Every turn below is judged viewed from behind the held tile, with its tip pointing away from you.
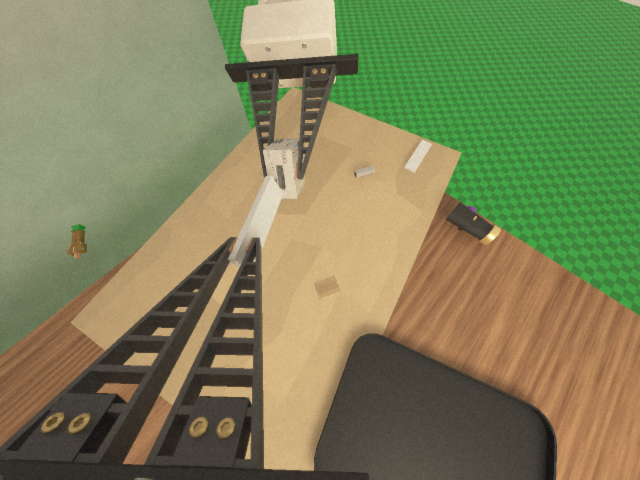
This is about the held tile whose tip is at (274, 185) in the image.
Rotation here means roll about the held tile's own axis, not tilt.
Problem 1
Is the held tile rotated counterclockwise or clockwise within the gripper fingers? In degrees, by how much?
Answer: Counterclockwise, 19°
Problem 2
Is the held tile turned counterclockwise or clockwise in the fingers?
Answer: Counterclockwise
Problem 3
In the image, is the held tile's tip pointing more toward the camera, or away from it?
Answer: Away
